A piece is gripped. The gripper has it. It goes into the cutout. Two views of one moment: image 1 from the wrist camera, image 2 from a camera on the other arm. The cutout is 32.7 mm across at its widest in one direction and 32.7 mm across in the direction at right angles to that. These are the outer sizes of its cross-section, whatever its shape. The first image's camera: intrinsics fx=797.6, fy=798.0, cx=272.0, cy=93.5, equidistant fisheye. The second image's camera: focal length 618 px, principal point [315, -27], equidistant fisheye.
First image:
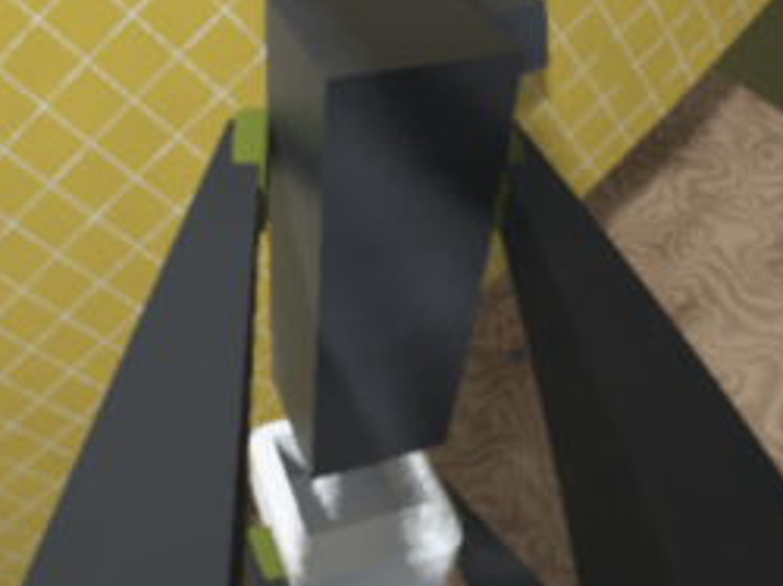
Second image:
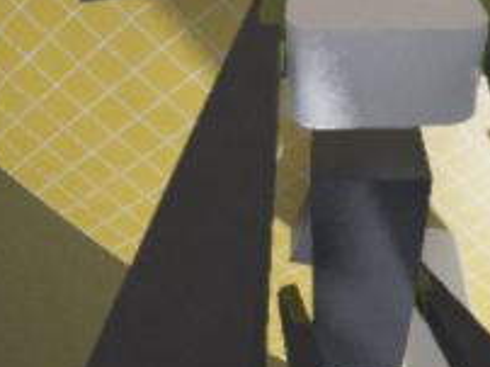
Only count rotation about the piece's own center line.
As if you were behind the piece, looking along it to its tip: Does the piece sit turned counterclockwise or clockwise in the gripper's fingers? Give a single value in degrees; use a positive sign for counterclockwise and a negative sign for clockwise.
17
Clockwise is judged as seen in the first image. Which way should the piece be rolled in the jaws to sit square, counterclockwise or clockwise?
clockwise
